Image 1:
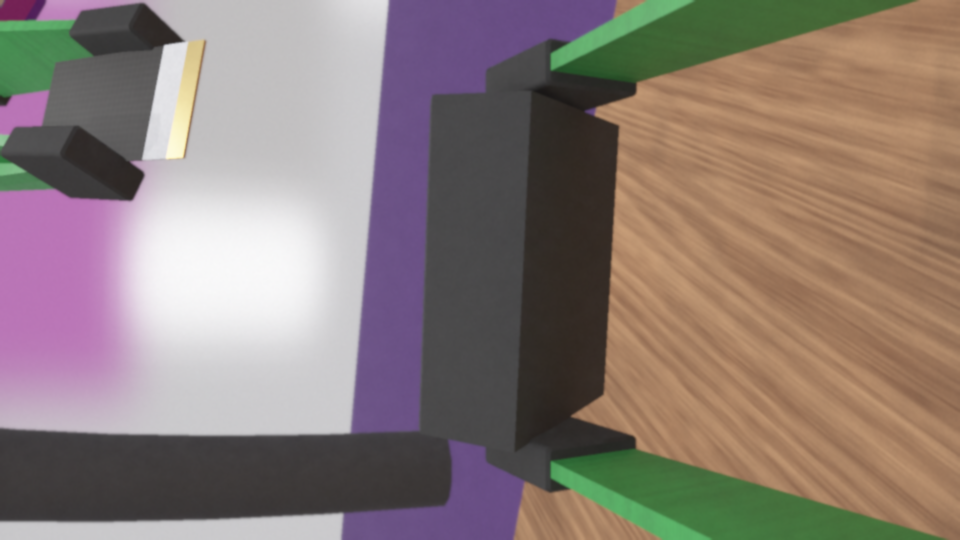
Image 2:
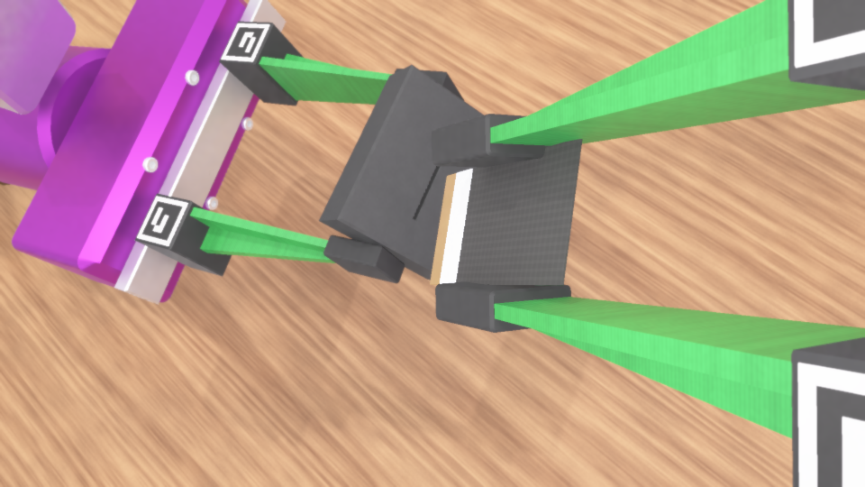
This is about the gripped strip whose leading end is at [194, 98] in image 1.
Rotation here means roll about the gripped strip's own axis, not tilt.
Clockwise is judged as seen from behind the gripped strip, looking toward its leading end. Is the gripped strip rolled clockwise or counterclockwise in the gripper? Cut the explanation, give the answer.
clockwise

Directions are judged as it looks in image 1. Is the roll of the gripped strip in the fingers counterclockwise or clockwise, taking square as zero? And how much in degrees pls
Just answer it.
counterclockwise, 14°

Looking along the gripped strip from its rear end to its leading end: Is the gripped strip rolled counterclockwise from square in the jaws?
no
